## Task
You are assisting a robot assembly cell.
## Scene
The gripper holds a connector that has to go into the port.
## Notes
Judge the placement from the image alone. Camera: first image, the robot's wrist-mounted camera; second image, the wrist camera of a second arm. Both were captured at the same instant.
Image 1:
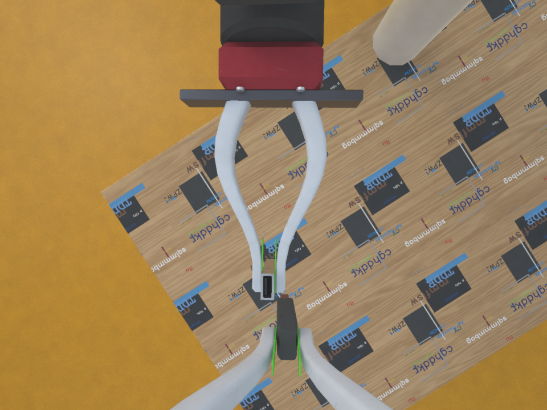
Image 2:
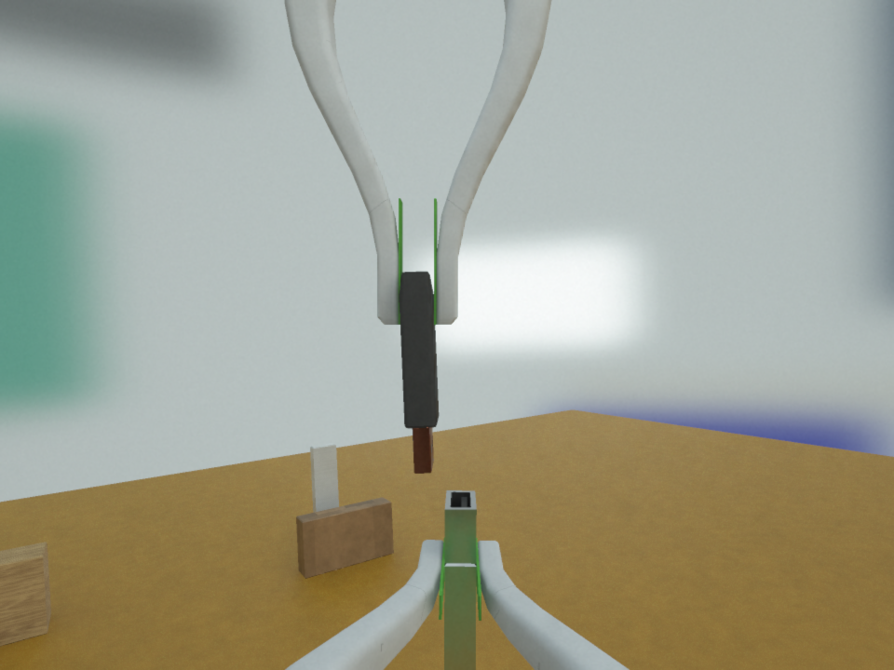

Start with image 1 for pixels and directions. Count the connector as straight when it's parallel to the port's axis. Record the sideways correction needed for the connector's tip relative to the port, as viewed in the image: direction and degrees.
Right, 2°
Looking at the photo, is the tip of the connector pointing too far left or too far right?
It's pointing too far left.
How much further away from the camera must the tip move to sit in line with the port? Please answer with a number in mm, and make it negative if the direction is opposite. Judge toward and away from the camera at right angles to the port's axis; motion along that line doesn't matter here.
-7
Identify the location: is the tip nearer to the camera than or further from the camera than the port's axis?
Further
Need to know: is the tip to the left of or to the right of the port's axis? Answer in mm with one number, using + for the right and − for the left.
11
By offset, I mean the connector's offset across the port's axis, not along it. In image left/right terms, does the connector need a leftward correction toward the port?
Yes
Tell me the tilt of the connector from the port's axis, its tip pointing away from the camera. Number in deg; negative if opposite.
1
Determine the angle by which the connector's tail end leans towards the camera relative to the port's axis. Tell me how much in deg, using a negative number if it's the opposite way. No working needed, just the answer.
1
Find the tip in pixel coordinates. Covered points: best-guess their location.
[284, 304]
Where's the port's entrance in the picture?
[267, 286]
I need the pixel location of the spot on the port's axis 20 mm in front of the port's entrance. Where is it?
[264, 297]
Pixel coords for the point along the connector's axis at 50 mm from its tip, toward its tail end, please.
[287, 343]
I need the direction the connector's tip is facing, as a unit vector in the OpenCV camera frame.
[0.00, -0.01, 1.00]
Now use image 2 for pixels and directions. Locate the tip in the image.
[424, 467]
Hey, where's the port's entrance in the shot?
[460, 499]
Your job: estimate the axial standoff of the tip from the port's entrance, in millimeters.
6 mm
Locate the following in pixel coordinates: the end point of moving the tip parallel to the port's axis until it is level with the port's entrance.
[424, 489]
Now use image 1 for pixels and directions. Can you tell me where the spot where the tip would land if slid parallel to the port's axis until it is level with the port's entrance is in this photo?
[284, 301]
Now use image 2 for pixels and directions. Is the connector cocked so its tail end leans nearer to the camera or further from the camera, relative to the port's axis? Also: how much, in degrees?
Nearer, 1°
